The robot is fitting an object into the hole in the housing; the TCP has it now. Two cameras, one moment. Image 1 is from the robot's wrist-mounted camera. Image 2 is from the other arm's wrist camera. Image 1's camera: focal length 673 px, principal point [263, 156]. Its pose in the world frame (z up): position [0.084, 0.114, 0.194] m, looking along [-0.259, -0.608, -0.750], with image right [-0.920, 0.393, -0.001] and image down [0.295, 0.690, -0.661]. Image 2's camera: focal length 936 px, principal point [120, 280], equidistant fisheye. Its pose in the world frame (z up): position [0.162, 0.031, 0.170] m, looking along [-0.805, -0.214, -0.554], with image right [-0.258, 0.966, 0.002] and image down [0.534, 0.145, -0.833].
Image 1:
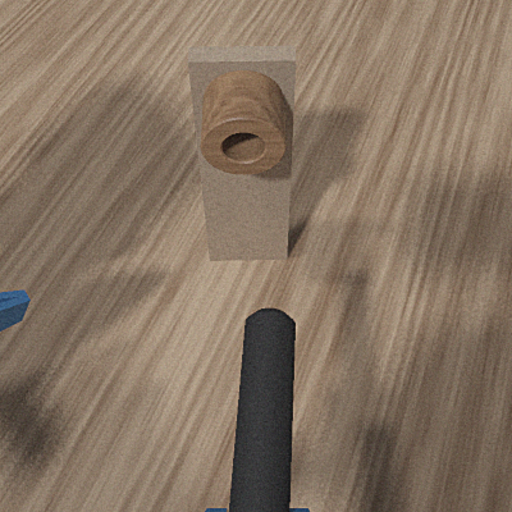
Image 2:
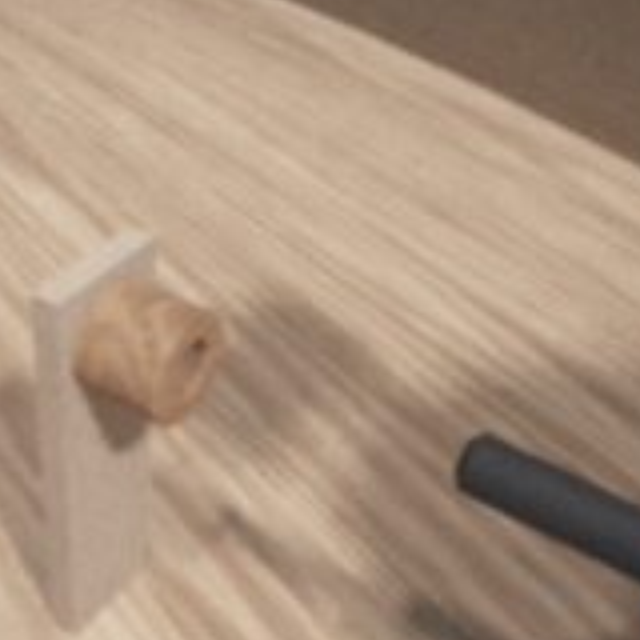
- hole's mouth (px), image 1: [243, 148]
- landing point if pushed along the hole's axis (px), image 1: [265, 144]
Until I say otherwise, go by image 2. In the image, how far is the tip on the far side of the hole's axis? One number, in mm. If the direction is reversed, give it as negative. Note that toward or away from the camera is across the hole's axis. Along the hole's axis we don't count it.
2.9
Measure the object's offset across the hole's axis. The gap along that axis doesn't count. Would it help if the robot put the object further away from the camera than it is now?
No
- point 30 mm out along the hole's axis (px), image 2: [358, 444]
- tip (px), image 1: [270, 315]
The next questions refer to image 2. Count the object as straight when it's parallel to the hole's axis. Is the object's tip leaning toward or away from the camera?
It's leaning away from the camera.
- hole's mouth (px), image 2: [191, 370]
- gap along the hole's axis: 45.1 mm
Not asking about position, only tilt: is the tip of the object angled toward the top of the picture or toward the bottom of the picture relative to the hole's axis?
up
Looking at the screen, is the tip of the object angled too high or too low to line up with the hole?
Too high
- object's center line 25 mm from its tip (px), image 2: [611, 530]
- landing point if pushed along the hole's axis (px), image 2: [209, 347]
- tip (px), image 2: [463, 457]
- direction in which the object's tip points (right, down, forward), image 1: [0.06, -0.75, 0.66]
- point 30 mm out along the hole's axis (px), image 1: [243, 254]
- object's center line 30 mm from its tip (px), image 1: [261, 481]
